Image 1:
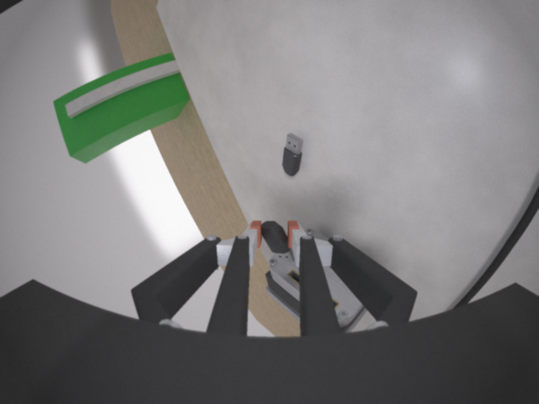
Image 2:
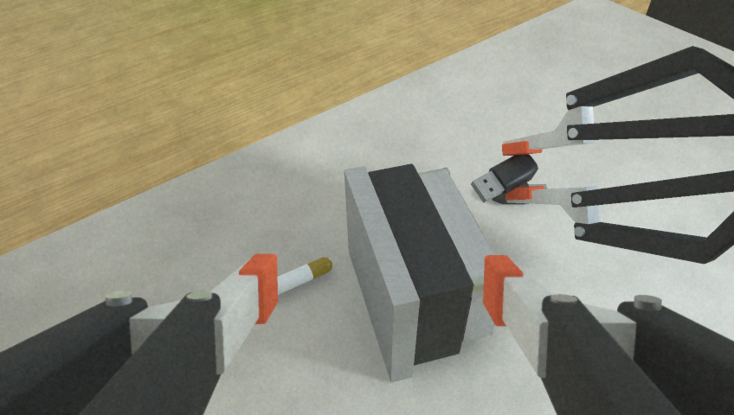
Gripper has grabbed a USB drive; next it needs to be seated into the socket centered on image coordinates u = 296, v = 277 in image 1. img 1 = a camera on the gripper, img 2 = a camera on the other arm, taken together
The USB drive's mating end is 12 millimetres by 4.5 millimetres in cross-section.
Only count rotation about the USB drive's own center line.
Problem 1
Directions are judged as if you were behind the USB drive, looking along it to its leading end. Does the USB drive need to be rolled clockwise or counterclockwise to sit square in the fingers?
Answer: counterclockwise
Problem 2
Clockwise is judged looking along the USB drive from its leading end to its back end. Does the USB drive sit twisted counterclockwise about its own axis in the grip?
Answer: yes
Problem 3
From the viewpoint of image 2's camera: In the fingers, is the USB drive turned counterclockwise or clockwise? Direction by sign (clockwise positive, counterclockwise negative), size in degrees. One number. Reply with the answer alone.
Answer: -24
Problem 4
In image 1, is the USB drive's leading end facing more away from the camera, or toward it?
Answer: away
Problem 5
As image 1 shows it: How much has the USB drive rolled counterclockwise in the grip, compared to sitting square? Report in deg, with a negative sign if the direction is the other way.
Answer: -24
